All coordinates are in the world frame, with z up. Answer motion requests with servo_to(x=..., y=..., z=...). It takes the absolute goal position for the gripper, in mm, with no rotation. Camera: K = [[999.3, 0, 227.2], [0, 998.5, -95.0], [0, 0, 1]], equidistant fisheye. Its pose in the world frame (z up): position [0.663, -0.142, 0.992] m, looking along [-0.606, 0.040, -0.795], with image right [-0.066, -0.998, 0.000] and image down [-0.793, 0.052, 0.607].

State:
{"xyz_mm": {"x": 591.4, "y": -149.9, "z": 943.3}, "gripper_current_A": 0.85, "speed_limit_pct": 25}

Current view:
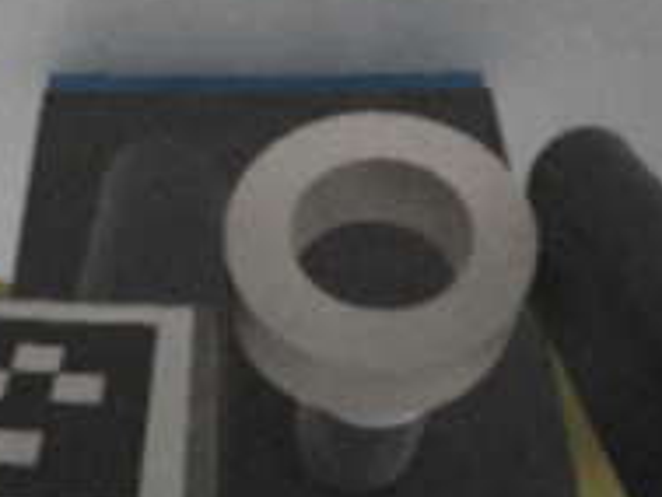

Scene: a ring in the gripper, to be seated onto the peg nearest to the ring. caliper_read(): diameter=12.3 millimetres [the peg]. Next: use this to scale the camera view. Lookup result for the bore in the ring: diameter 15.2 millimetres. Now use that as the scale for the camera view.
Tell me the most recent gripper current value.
0.85 A

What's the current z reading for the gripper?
943.3 mm
